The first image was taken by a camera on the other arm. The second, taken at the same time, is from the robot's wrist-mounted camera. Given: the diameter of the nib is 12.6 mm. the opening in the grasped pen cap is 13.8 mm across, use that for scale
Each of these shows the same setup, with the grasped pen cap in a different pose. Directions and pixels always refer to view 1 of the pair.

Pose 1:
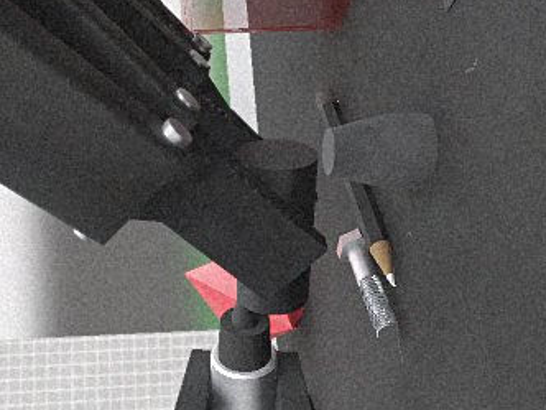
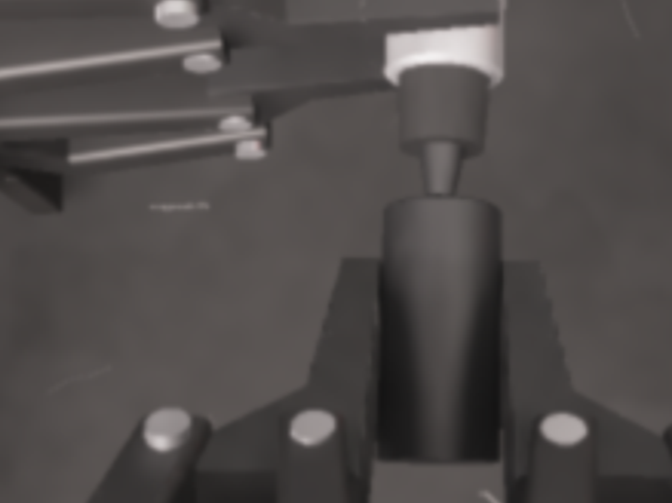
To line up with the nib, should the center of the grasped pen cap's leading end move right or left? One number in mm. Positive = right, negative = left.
-5.9
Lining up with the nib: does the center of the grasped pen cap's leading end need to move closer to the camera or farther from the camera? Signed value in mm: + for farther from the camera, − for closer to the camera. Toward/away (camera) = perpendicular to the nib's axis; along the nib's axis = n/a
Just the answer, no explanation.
-0.5
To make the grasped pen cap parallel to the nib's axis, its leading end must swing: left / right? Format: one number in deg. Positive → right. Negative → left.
-1
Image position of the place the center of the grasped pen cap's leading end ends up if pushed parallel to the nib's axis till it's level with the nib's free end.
(272, 296)
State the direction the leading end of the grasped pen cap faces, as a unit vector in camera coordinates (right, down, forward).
[0.00, 0.84, 0.54]

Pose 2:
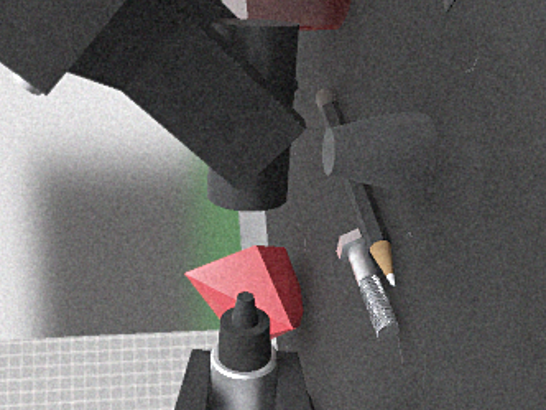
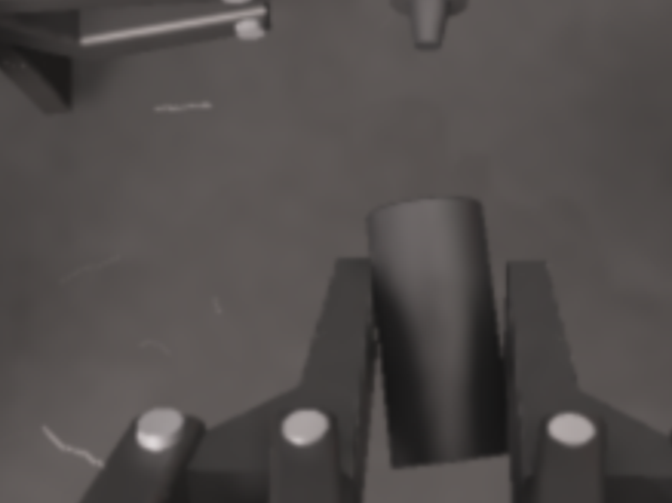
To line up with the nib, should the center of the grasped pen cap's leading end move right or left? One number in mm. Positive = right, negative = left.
0.1
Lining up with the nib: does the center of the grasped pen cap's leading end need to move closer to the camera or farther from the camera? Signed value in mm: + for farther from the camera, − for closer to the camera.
0.0
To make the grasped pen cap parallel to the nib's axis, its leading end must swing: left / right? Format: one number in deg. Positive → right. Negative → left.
1
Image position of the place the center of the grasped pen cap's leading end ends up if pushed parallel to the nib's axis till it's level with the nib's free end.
(245, 296)
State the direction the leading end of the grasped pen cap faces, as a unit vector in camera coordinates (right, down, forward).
[-0.03, 0.90, 0.43]

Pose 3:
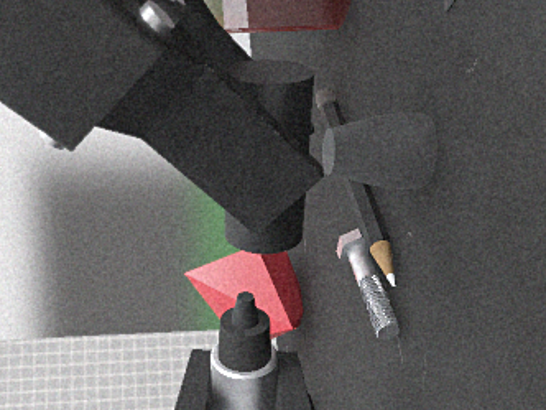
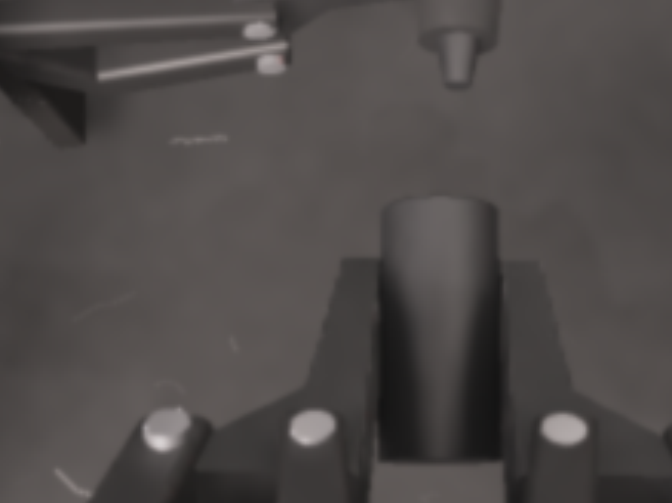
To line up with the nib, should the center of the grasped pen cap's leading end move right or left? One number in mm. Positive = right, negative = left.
-3.4
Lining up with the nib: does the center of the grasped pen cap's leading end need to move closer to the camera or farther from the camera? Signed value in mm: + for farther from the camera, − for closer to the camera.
2.1
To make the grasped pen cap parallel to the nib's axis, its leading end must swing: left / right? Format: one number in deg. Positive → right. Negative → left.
0
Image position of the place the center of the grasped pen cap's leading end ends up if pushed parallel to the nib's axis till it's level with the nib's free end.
(261, 302)
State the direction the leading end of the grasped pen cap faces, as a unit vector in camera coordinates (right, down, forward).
[-0.01, 0.85, 0.53]

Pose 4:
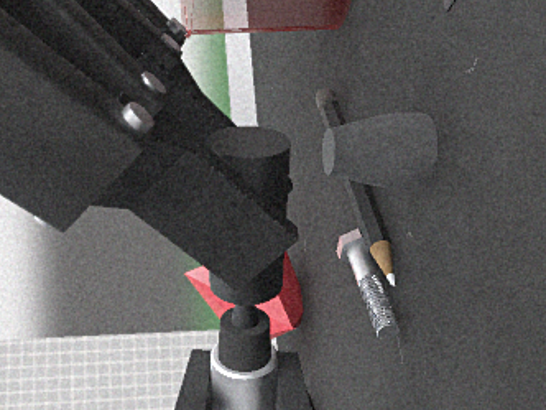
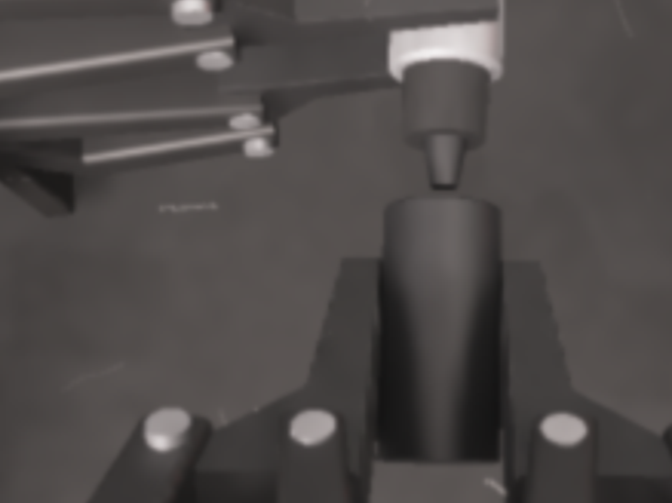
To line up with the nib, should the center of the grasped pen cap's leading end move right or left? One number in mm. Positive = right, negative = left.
0.0
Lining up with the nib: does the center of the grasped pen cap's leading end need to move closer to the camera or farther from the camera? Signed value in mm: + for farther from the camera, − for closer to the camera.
0.1
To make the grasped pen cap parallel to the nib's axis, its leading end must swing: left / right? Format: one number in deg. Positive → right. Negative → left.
0
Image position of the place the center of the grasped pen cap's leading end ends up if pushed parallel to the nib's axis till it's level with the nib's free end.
(245, 296)
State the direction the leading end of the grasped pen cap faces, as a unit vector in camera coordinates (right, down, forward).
[-0.01, 0.83, 0.55]
